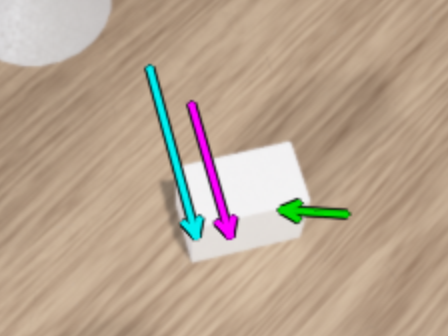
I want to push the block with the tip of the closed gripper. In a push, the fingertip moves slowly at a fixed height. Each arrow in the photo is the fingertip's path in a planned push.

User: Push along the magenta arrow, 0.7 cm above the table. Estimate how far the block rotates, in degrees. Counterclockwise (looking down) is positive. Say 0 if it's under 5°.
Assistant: 48
